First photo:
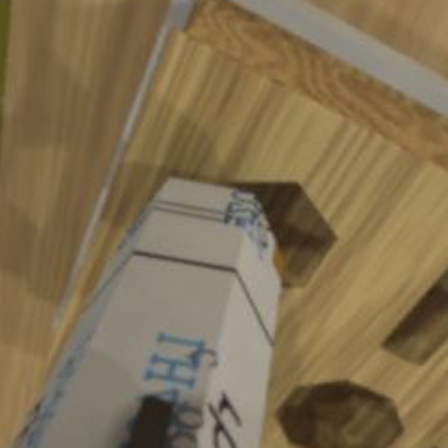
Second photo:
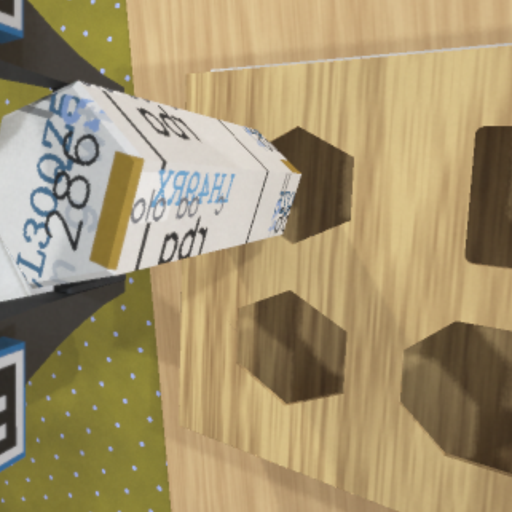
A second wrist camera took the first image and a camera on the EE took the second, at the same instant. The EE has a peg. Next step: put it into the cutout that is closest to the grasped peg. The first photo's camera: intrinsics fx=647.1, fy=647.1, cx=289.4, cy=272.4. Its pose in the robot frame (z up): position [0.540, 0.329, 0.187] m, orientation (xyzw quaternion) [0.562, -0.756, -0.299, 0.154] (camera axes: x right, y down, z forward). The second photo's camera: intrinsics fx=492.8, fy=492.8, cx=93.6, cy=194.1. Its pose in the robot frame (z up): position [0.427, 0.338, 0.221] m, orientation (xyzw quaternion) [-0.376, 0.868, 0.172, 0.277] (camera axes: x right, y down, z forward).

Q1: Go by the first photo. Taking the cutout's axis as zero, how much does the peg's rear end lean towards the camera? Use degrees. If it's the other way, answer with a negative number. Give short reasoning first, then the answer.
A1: Tip at [205, 243]
50 mm back along its center line: [160, 384]
If it were straight, that would be at [152, 396]
The difference has a component of 13.0 px closer to the camera
At about 3.31 px/mm, that's 13.0 / 3.31 = 3.9 mm
Its rear end leans asin(3.9 / 50) = 4° that way, so its tip points farther from the camera
=> 4
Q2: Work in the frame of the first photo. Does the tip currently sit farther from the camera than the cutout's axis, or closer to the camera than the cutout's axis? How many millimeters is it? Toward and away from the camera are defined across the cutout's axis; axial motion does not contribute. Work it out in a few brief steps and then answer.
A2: The first photo: tip at [205, 243], cutout at [263, 237]
The second photo: tip at [241, 188], cutout at [295, 186]
Let g be the gap along the axis, d the offset away from the first photo's camera, and s the offset to the right in the first photo
s ≈ -14.1 mm
In the first photo it looks 4.8 mm out along the axis: 0.6 g + 0.8 d + 0.05 s = 4.8
In the second photo it looks -3.7 mm across the axis (down is positive): 0.99 d + 0.14 s = -3.7
Solving: g = 11.5 mm, d = -1.7 mm
=> Closer, 1.7 mm
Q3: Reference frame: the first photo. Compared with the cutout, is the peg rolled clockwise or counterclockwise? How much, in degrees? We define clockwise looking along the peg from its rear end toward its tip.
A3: Clockwise, 13°
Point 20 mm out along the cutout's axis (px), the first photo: [252, 284]
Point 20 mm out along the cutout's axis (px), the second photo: [276, 190]
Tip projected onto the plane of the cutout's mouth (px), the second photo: [253, 186]
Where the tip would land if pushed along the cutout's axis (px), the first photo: [214, 217]
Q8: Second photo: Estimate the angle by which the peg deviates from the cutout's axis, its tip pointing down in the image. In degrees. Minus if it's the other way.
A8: 4
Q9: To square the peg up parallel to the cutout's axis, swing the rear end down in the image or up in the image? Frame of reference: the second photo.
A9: Down
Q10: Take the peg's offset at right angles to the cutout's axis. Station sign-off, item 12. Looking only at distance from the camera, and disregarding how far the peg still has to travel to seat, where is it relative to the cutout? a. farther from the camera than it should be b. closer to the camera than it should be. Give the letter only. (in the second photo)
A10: a
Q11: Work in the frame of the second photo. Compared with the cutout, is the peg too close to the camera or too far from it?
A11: Too far
